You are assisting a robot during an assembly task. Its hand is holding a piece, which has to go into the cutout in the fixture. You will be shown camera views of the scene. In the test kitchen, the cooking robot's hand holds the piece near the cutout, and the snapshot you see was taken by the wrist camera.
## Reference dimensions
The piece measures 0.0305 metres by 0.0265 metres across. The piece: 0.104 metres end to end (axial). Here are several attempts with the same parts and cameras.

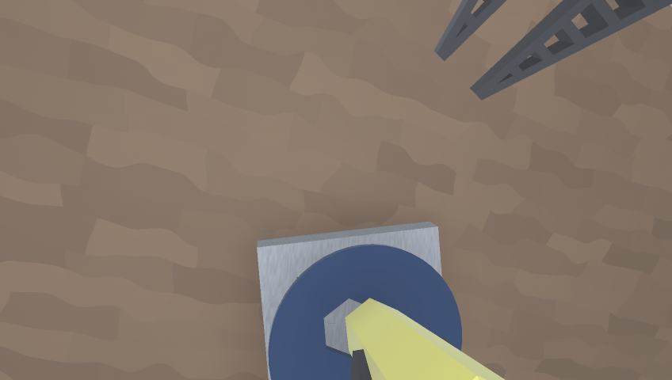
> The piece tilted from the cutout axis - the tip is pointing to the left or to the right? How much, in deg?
5° right

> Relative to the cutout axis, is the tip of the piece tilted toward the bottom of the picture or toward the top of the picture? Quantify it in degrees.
10° down

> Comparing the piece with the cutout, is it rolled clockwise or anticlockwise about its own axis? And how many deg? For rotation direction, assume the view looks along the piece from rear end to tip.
0°

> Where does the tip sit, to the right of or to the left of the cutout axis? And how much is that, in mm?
8.0 mm right

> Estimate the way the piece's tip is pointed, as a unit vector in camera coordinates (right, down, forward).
[-0.11, 0.16, 0.98]

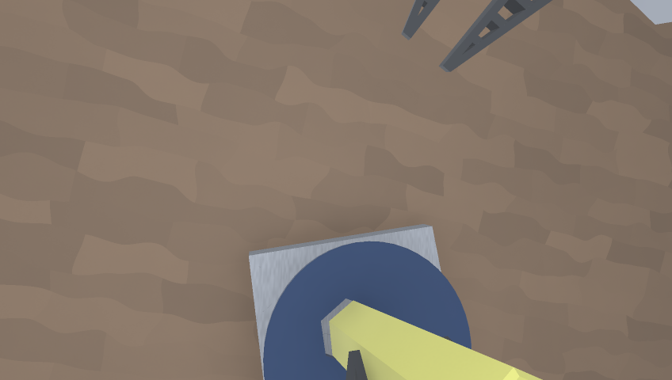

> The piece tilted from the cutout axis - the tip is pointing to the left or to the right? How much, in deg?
5° left

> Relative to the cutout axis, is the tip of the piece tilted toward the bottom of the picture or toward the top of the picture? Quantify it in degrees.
1° down

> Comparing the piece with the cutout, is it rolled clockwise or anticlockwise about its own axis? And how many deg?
3° clockwise

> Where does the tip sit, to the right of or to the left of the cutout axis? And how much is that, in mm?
2.0 mm right

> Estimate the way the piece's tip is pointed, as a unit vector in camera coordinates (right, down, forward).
[-0.28, 0.17, 0.94]

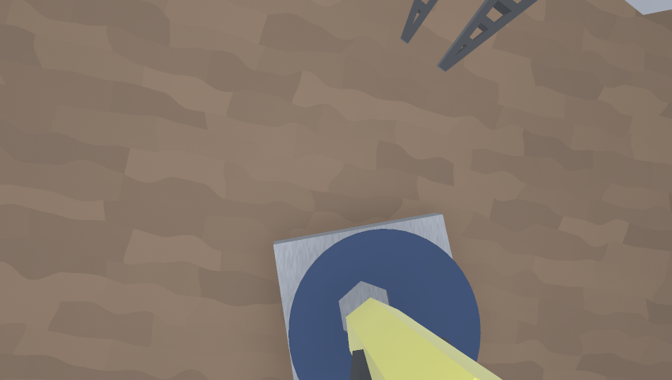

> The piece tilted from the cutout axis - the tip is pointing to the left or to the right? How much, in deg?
0°

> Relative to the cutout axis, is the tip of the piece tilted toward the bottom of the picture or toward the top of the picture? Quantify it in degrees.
0°

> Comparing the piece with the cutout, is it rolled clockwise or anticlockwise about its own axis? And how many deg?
4° clockwise

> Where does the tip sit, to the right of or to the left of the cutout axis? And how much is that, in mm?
0.2 mm right

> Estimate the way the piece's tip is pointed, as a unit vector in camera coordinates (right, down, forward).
[-0.11, 0.16, 0.98]

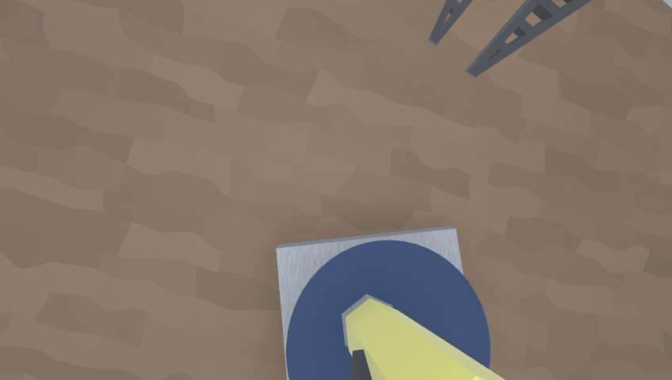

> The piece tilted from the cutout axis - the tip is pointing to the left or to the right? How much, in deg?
0°

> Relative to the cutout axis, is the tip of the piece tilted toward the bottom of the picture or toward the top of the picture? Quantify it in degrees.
0°

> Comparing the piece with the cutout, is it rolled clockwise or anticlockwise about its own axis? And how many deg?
0°

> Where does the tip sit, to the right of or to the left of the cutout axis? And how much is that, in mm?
0.0 mm

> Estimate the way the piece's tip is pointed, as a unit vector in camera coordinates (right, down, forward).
[-0.11, 0.16, 0.98]

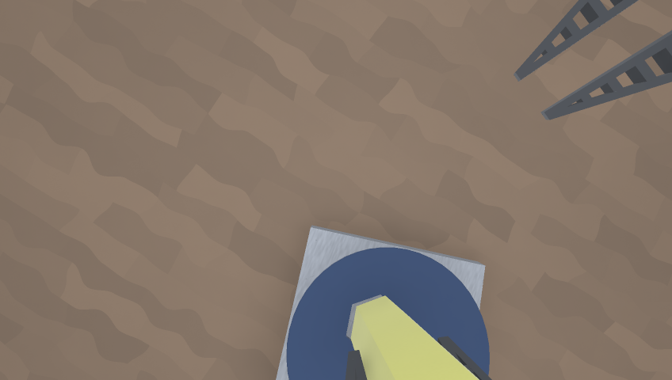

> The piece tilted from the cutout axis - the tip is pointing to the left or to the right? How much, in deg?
0°

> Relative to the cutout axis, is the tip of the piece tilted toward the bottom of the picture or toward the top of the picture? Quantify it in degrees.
2° up

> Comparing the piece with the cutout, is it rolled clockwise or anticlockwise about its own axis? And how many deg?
1° anticlockwise

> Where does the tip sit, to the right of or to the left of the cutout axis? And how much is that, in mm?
0.5 mm right

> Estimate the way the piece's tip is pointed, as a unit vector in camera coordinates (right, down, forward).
[-0.05, 0.13, 0.99]

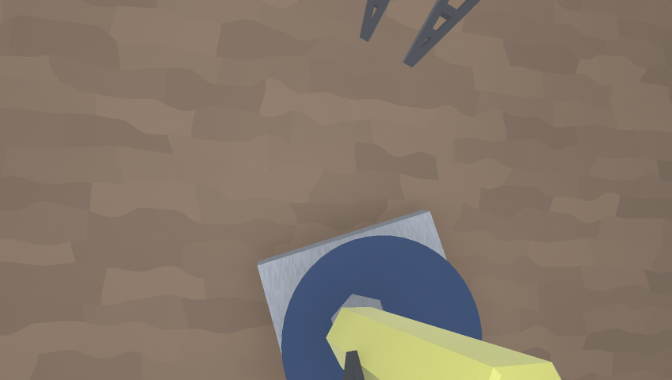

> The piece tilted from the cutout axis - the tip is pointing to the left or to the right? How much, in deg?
10° left

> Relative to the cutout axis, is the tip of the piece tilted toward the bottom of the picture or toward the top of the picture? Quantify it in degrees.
3° down

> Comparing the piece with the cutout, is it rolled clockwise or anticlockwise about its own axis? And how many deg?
11° anticlockwise

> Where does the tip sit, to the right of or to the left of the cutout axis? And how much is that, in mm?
4.7 mm left

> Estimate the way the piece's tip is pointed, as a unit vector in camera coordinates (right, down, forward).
[-0.29, 0.21, 0.93]

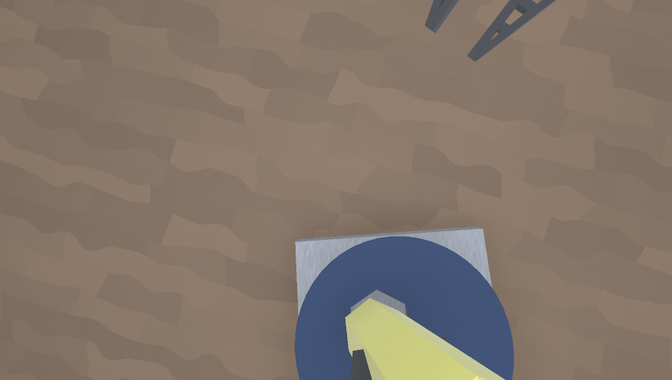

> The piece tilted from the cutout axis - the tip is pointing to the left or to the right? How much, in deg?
11° left

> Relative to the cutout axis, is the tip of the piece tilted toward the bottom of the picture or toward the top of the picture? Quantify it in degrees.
2° up

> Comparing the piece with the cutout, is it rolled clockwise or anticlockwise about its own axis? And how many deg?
2° anticlockwise

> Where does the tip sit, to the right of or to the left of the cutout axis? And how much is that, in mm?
3.4 mm left

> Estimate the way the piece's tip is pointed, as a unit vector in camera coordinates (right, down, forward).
[-0.11, 0.16, 0.98]

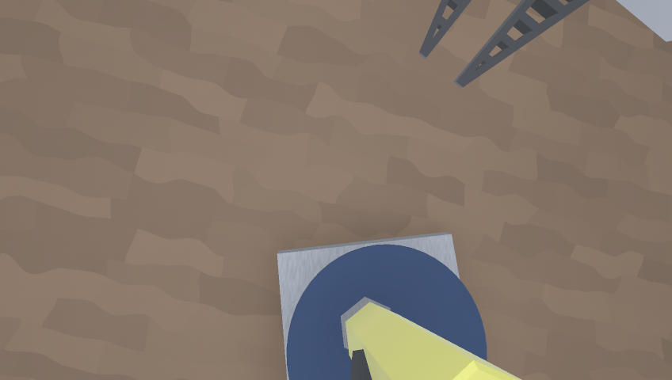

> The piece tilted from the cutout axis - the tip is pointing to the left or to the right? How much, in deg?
0°

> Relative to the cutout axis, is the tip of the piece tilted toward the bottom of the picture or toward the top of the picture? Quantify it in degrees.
0°

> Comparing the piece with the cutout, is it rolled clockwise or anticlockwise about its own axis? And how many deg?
0°

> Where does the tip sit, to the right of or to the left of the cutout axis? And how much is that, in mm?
0.1 mm right

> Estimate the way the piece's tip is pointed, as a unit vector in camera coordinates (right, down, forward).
[-0.11, 0.21, 0.97]
